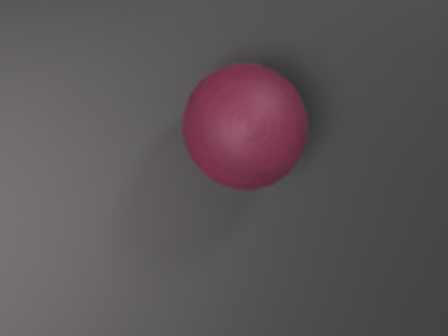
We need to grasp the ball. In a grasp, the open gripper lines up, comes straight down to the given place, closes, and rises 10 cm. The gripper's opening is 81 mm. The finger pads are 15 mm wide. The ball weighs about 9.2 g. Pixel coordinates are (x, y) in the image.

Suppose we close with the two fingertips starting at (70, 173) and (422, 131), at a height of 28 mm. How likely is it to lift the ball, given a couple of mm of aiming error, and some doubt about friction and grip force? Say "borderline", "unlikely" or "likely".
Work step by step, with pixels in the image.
Way in: clear.
The fingers overlap it by 3 mm from their tips.
They meet a corner or a slope.
That's too steep for friction to hold.
Answer: unlikely
